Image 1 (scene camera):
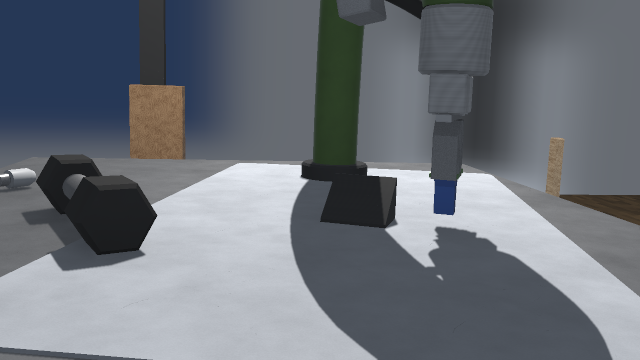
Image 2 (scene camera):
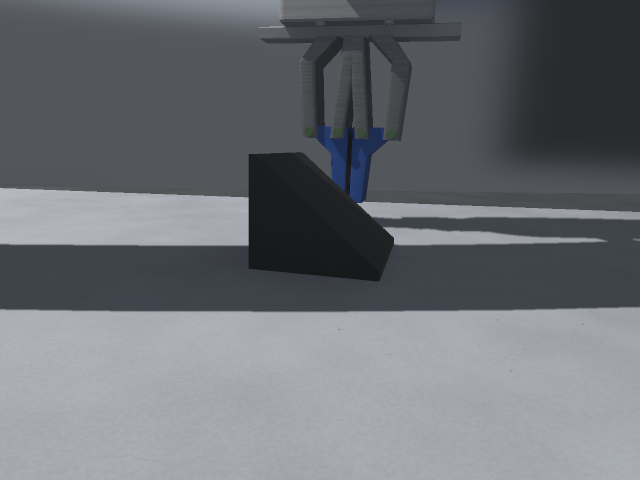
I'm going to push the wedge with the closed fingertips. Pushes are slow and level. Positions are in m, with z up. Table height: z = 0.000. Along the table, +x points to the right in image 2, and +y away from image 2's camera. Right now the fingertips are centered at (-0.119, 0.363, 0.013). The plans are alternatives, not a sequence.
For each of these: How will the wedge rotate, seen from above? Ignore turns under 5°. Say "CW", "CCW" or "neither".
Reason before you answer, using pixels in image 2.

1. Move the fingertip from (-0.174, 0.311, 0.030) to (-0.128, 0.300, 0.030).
Center of mass: (315, 220)
Path: (231, 171) to (337, 176)
Looking along the push, its line passes 0.013 m left of the center of mass.
Pushing on the left turns it clockwise.
Answer: CW

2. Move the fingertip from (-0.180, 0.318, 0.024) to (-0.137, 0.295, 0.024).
Center of mass: (315, 220)
Path: (219, 183) to (315, 192)
Looking along the push, its line passes 0.006 m left of the center of mass.
Pushing on the left turns it clockwise.
Answer: CW

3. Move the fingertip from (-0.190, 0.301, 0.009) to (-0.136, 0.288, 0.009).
Center of mass: (315, 220)
Path: (188, 221) to (317, 231)
The line of the push goes through the center of mass.
That leaves almost no lever to turn it.
Answer: neither
